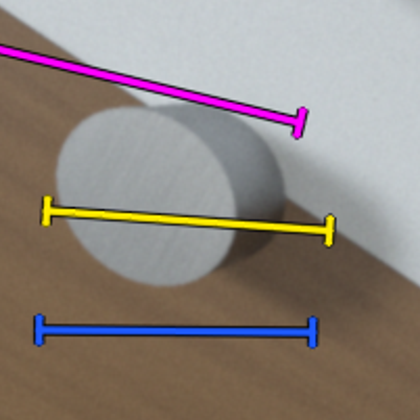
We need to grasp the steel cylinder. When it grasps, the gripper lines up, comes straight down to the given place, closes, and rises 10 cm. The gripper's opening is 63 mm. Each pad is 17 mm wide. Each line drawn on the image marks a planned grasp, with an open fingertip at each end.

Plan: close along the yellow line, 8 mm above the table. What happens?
It's held firmly, and lifts cleanly.
